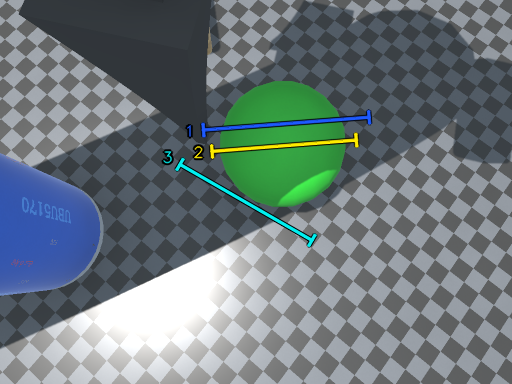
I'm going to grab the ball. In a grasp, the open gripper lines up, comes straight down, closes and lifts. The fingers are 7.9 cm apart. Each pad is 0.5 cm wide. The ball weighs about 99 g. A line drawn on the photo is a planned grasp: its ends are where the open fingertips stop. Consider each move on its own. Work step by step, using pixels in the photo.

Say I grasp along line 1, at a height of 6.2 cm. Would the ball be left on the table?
Open fingertips: (203, 130) and (369, 117)
Way in: clear.
The fingers overlap it by 0.6 cm from their tips.
They meet a corner or a slope.
That's too steep for friction to hold.
Answer: Yes.

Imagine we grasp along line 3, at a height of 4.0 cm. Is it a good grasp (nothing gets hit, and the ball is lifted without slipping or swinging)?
Open fingertips: (179, 164) and (311, 240)
Way in: clear.
Between the pads: nothing. They close 0.3 cm to the side of it.
Answer: No
